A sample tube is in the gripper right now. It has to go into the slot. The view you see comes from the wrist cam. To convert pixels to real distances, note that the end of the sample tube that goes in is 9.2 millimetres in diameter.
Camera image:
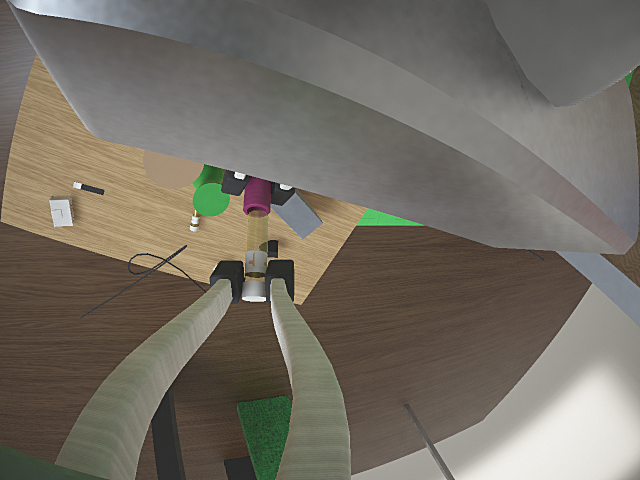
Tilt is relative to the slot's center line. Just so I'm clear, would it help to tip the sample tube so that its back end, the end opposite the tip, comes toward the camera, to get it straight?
Yes
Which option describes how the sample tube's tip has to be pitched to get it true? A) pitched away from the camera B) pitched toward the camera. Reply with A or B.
A
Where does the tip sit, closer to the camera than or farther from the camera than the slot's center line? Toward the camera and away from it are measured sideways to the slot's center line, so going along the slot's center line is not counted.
closer
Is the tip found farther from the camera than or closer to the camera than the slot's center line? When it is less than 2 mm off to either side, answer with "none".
closer
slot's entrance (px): (256,211)
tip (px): (258,214)
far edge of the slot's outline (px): (256,216)
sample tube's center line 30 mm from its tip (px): (255,279)
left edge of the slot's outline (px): (246,210)
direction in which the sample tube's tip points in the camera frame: [-0.02, -0.93, 0.36]
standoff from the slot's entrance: 9.9 mm
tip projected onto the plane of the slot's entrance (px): (259,195)
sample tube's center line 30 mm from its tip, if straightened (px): (255,278)
